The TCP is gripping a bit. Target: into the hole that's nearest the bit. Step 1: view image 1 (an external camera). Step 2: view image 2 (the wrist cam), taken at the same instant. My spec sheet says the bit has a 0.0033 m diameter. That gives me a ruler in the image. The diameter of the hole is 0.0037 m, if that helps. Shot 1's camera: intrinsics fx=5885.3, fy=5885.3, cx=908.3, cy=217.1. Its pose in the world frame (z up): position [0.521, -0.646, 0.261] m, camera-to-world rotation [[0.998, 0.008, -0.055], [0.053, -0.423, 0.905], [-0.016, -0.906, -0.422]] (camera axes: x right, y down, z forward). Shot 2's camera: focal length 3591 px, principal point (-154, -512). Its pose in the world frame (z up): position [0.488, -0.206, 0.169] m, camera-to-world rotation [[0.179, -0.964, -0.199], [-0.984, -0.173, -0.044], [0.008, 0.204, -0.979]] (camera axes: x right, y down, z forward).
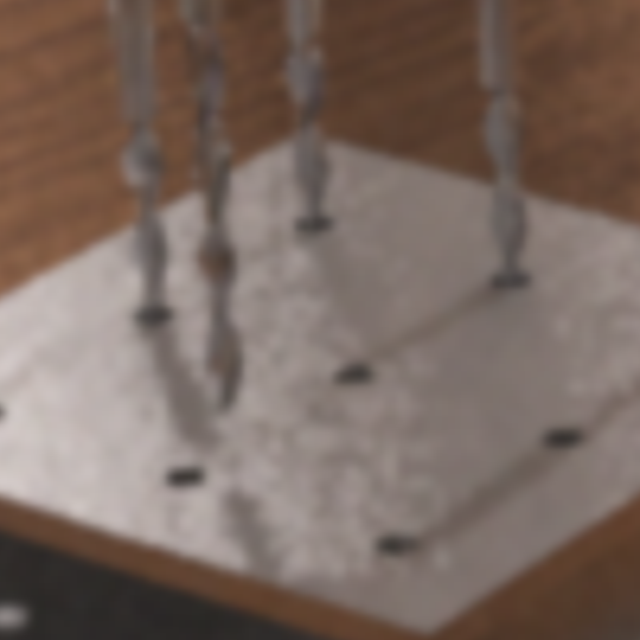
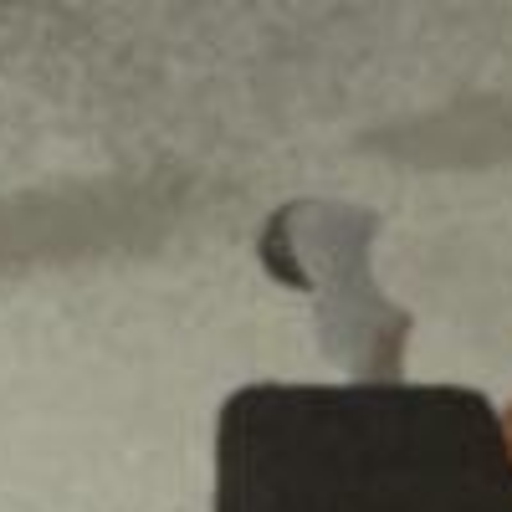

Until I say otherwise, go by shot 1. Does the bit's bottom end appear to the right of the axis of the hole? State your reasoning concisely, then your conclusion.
Leading end at (225, 405), hole at (185, 477)
Gap along the axis ≈ 6.1 mm
Pushed straight in, it lands at (230, 474)
Its miss has a component of 45.6 px to the right
Scale that way ≈ 12.63 px/mm
Offset = 45.6 / 12.63 = 3.6 mm
Answer: Yes
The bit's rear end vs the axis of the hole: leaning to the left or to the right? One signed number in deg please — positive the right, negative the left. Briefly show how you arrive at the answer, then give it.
Leading end at (225, 405)
30 mm back along its center line: (203, 55)
If it were straight, that would be at (200, 58)
The difference has a component of 2.9 px to the right
At about 13.04 px/mm, that's 2.9 / 13.04 = 0.2 mm
Its rear end leans asin(0.2 / 30) = 0° that way
Answer: 0
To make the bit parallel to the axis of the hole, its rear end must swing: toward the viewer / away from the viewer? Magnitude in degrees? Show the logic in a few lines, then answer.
Leading end at (225, 405)
30 mm back along its center line: (203, 55)
If it were straight, that would be at (200, 58)
The difference has a component of 3.2 px away from the viewer
At about 5.09 px/mm, that's 3.2 / 5.09 = 0.6 mm
Its rear end leans asin(0.6 / 30) = 1° that way, so its leading end points toward the viewer
Answer: 1° toward
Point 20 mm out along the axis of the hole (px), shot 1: (168, 250)
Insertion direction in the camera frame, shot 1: [0.02, 0.91, 0.42]
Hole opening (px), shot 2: (307, 244)
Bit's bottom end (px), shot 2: (332, 220)
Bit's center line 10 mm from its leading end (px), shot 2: (370, 343)
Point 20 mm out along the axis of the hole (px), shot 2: (392, 505)
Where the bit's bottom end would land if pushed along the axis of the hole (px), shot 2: (309, 152)
